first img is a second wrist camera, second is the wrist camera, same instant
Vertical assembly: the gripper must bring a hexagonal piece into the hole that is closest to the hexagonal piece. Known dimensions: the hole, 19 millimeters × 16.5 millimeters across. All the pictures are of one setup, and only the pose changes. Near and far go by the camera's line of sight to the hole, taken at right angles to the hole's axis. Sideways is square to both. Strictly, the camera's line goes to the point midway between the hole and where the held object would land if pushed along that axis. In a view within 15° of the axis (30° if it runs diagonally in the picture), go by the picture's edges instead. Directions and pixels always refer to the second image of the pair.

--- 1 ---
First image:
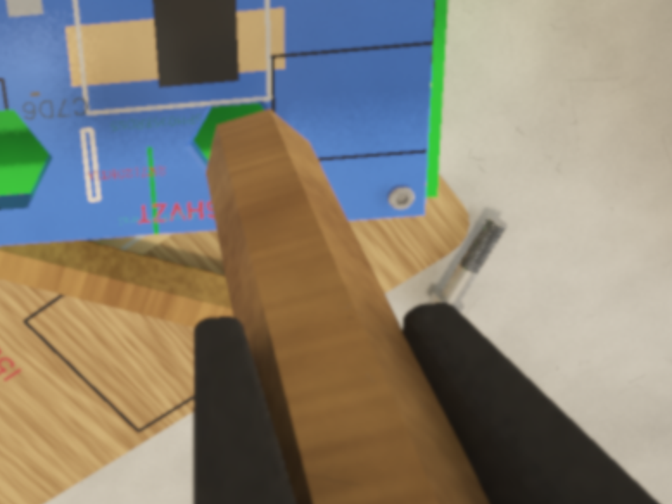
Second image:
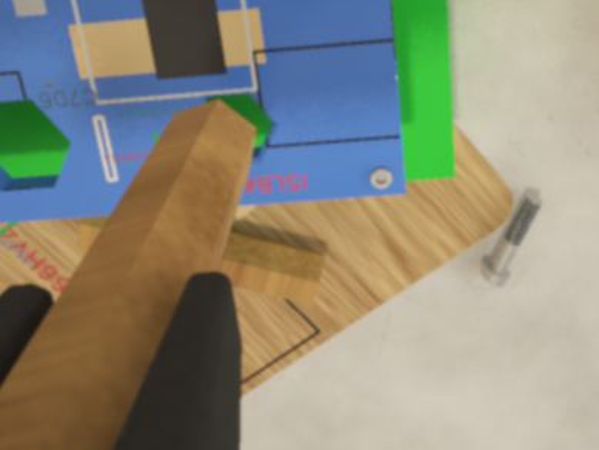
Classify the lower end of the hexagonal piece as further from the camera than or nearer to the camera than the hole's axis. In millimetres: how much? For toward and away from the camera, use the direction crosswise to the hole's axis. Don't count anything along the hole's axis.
7.2 mm nearer
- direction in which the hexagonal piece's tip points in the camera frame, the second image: [0.06, -0.31, 0.95]

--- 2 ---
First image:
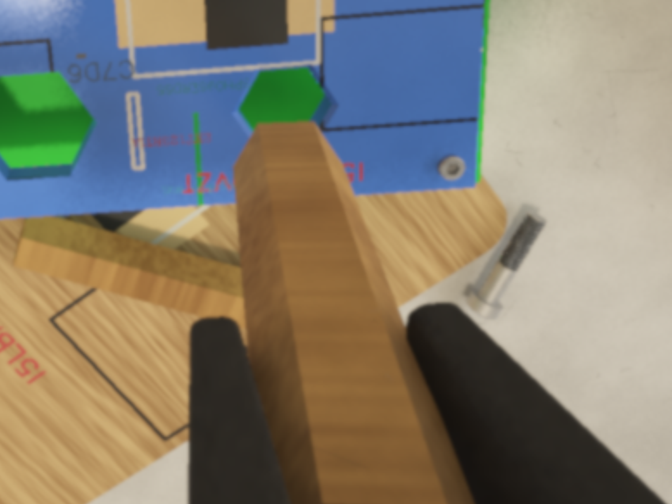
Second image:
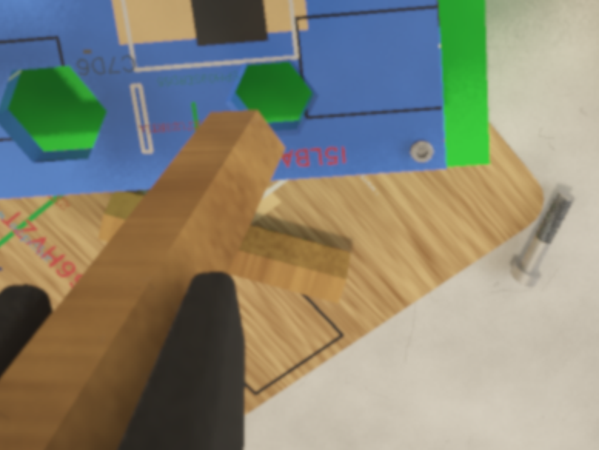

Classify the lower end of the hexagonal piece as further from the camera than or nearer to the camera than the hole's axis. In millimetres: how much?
3.4 mm further
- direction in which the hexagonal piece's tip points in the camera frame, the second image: [0.15, -0.28, 0.95]

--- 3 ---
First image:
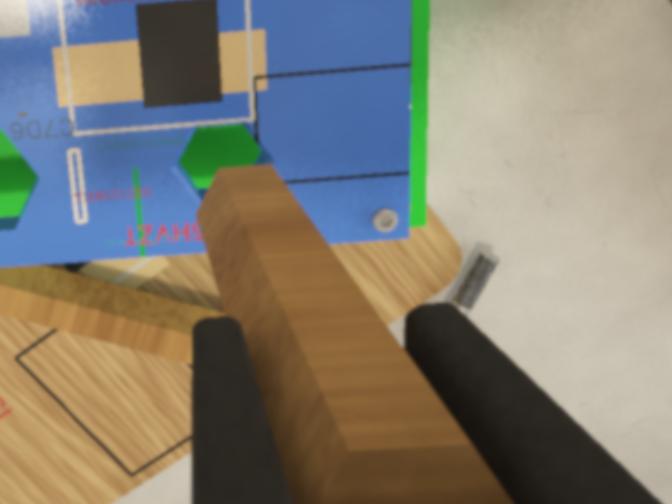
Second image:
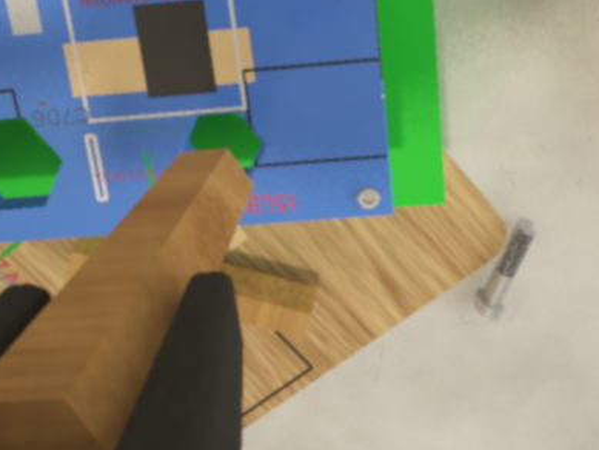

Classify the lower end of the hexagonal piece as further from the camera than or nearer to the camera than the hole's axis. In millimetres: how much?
1.8 mm nearer
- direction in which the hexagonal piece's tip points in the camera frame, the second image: [0.05, -0.12, 0.99]

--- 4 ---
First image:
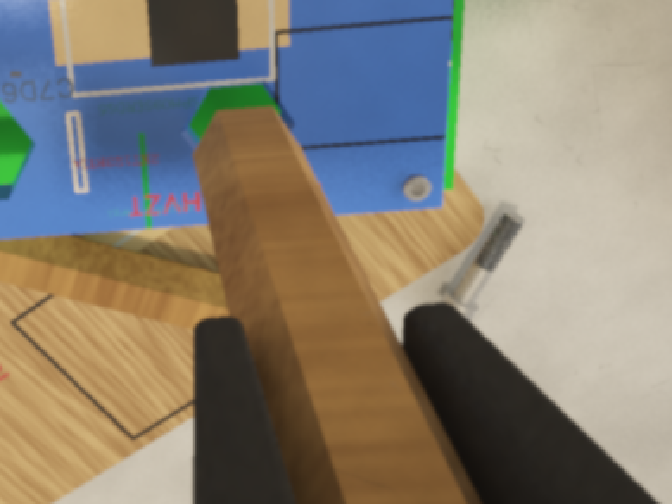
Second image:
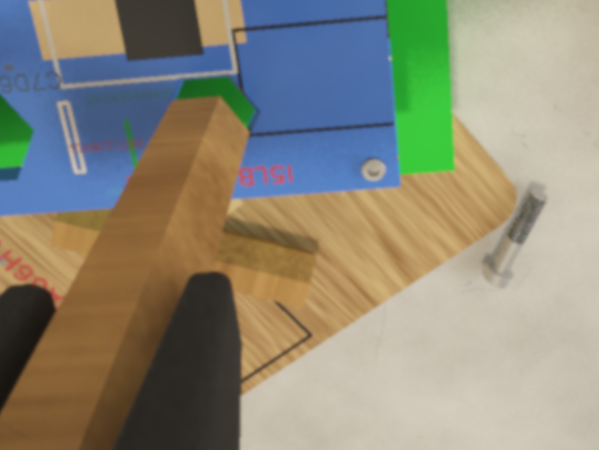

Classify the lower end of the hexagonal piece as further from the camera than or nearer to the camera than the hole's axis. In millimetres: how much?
0.0 mm
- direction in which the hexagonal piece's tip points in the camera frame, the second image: [0.03, -0.34, 0.94]

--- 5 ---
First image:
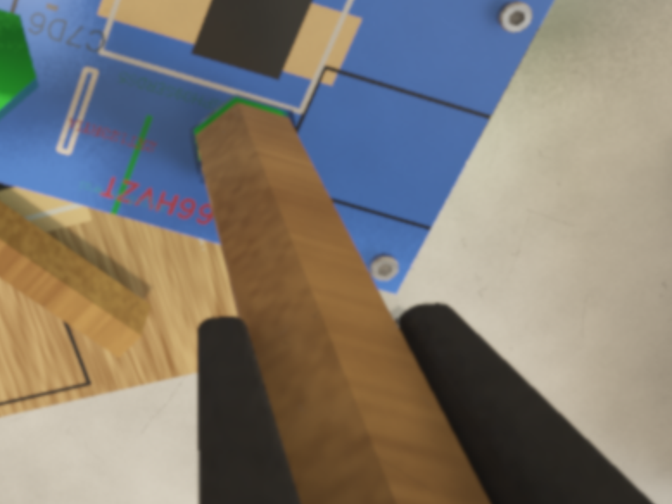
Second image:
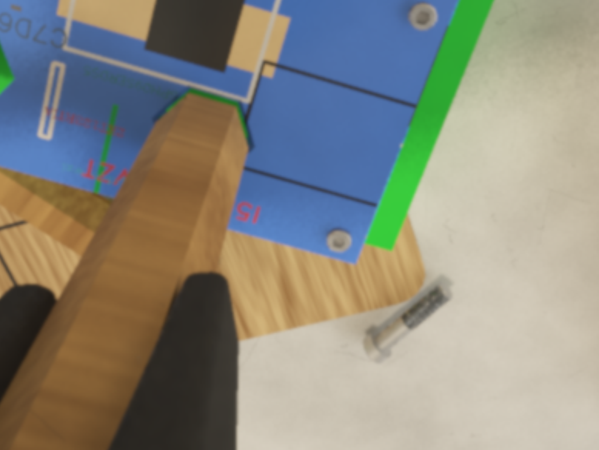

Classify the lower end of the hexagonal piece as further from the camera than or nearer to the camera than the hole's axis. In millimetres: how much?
0.1 mm further
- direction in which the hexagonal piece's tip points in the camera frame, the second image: [0.03, -0.34, 0.94]

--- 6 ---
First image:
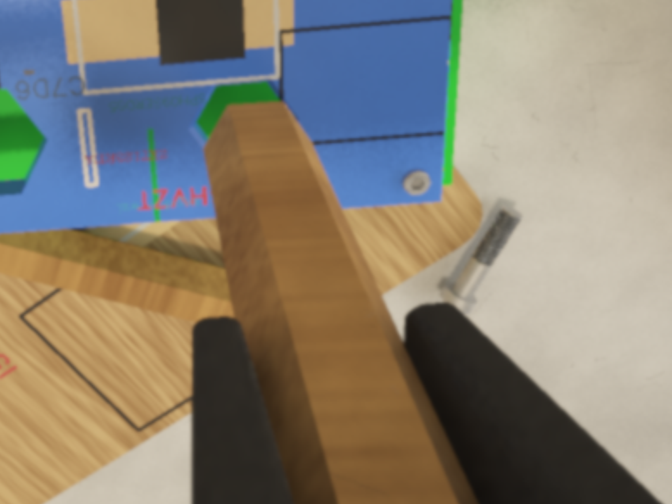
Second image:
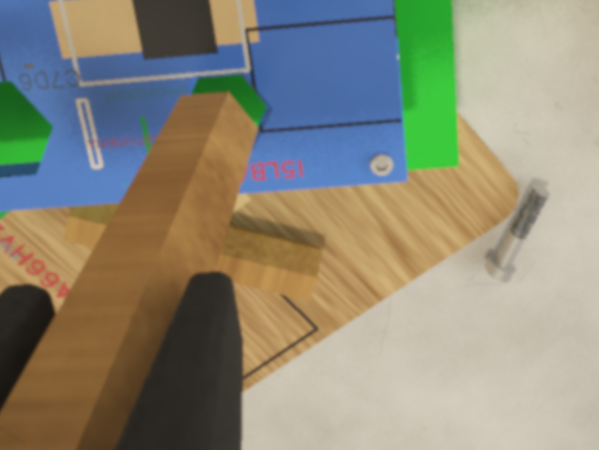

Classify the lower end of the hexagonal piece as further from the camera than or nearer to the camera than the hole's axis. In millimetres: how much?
2.4 mm nearer
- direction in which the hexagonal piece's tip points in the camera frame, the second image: [0.06, -0.35, 0.93]
